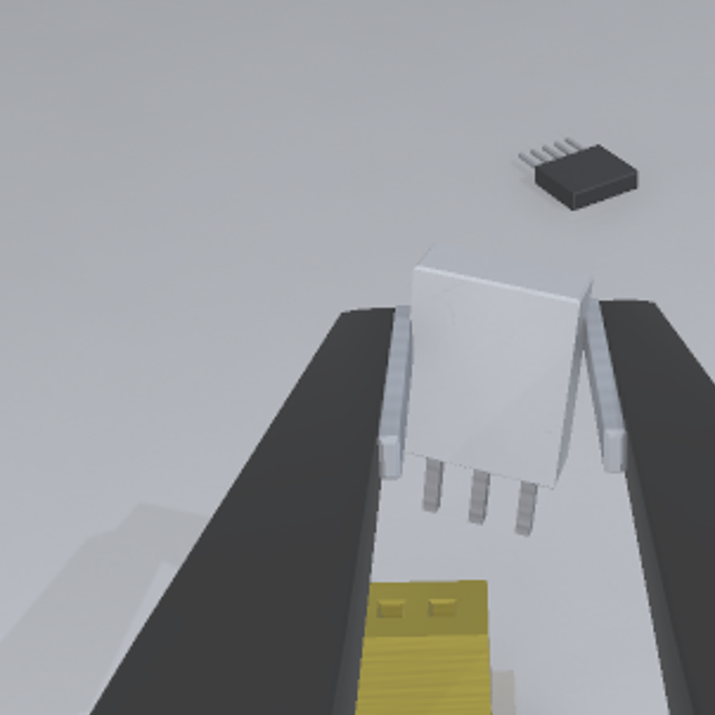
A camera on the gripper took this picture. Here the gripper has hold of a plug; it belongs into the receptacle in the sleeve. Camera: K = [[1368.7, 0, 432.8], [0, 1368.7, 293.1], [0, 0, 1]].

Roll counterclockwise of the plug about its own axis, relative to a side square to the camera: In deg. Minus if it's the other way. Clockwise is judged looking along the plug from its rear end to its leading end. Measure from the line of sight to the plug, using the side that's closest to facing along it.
-12.3

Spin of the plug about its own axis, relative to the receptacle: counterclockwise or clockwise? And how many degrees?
16.1 degrees clockwise

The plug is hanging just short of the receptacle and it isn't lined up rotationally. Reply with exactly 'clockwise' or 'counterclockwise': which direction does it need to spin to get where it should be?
counterclockwise

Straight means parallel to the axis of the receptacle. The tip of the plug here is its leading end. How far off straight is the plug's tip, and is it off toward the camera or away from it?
4.4°, away from the camera

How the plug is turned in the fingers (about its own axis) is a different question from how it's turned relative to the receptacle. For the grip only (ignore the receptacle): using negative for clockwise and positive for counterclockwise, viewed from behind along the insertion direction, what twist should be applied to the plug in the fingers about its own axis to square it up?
16.3°

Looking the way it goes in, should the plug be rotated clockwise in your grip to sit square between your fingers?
No

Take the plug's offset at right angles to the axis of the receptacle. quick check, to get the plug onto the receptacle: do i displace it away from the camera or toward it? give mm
toward the camera, 10.2 mm

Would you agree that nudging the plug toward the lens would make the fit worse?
No

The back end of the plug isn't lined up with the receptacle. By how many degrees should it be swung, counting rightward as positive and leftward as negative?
-7.0°
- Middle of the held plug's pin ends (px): (476, 519)
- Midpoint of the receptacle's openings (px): (391, 608)
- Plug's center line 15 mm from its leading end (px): (490, 398)
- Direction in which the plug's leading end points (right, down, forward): [-0.07, 0.88, 0.46]
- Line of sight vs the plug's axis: 53.3 degrees
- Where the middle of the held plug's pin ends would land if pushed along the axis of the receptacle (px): (478, 545)
